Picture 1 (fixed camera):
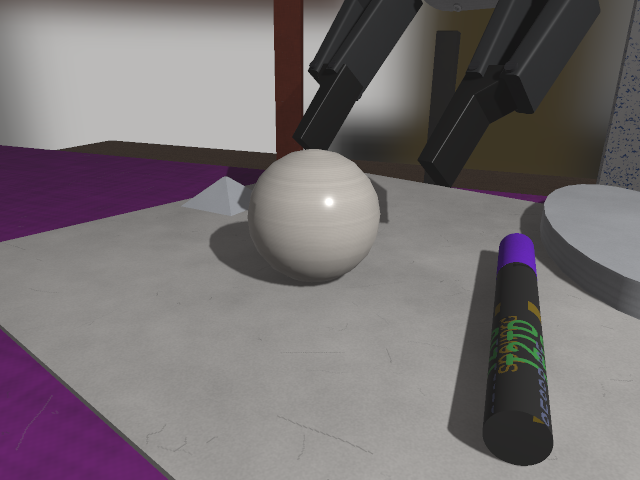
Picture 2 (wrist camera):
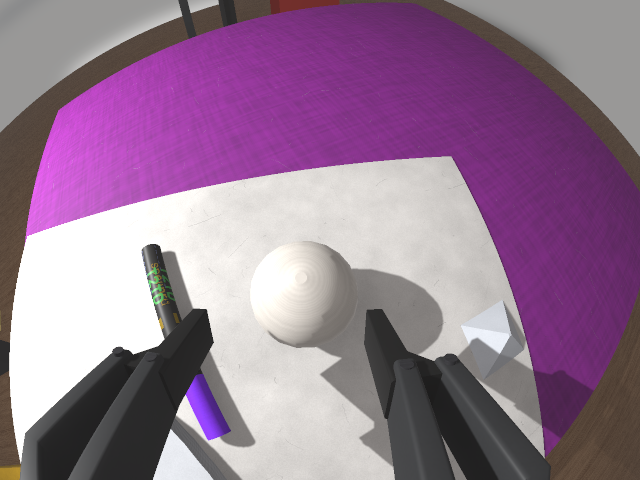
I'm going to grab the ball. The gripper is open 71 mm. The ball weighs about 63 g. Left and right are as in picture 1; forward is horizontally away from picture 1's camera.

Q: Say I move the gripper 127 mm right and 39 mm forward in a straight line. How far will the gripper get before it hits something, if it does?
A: All the way
